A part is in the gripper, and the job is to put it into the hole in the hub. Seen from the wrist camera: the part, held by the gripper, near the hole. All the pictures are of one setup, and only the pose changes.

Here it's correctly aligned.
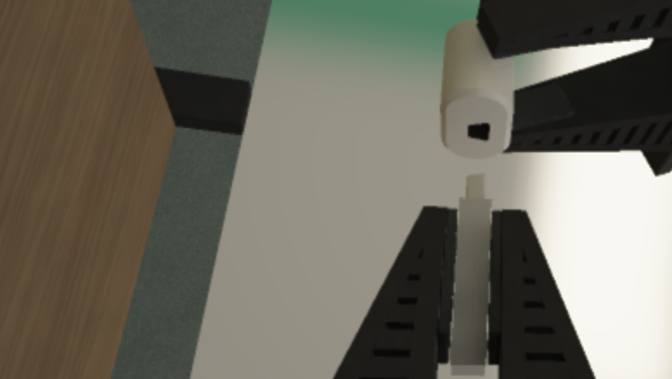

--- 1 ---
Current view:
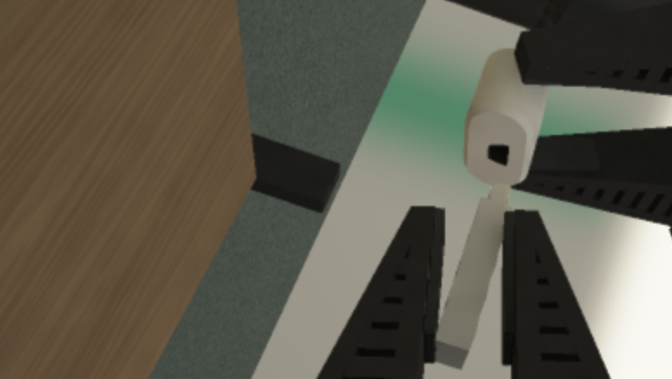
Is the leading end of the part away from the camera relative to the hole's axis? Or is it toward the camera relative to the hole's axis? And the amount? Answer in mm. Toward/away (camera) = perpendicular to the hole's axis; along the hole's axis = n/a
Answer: 2.5 mm toward

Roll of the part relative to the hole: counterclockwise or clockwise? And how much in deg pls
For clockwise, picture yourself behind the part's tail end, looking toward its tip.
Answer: 8° clockwise

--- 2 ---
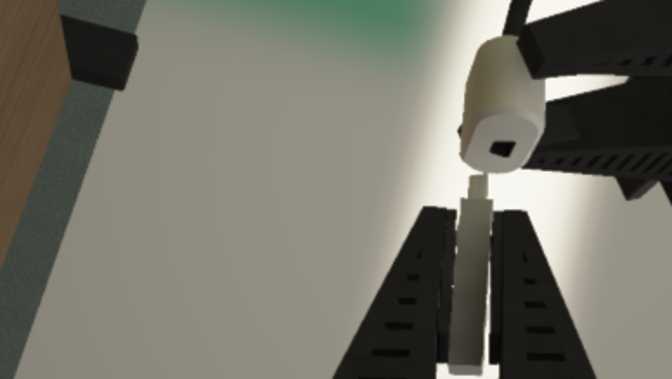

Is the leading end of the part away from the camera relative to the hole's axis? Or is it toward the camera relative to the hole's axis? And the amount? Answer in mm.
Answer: 0.3 mm away

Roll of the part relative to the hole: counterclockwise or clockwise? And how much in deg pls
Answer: 13° counterclockwise

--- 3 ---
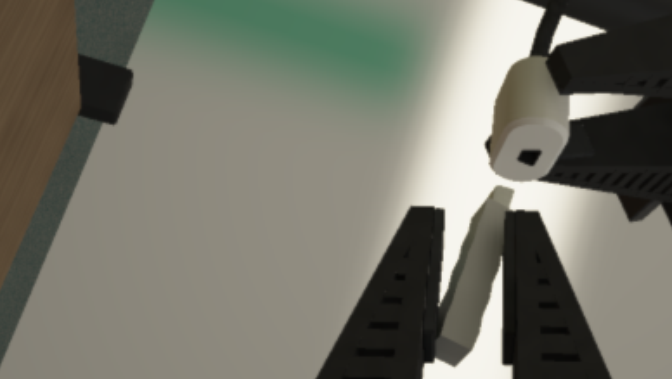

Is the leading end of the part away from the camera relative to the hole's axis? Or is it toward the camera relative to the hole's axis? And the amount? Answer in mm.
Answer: 10.8 mm toward

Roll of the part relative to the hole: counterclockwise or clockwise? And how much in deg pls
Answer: 10° clockwise

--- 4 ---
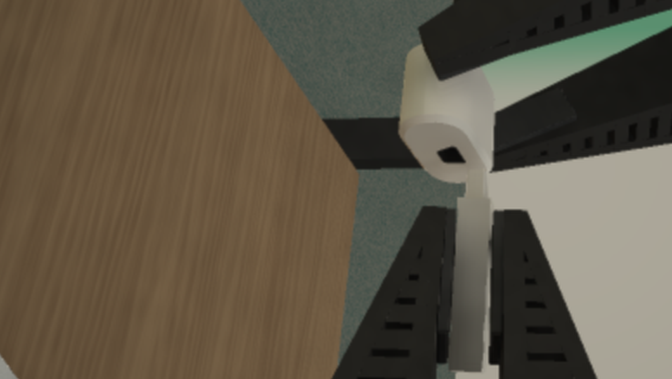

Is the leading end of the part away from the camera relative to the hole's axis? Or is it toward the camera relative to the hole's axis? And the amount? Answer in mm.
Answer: 0.8 mm toward

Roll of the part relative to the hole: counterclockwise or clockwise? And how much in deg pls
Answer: 11° clockwise
